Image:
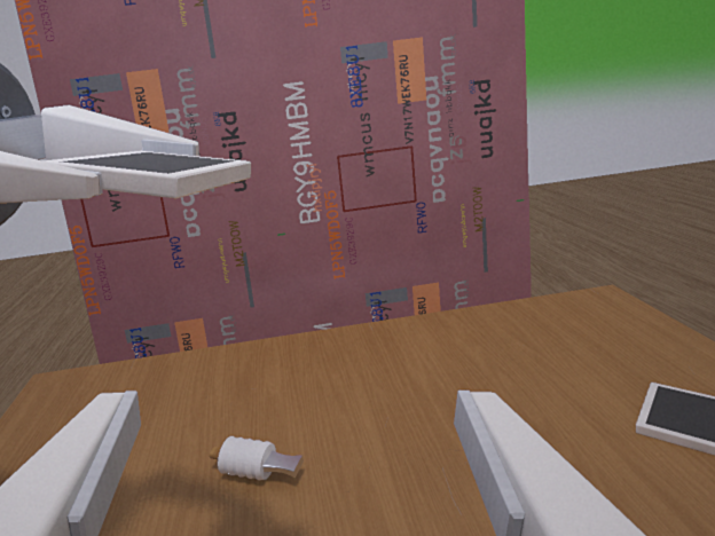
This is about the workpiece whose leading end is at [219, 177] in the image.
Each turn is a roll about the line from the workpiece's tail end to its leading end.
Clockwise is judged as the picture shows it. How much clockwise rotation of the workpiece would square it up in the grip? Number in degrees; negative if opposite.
-6
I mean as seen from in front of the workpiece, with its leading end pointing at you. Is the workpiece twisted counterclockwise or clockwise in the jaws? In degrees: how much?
6° clockwise
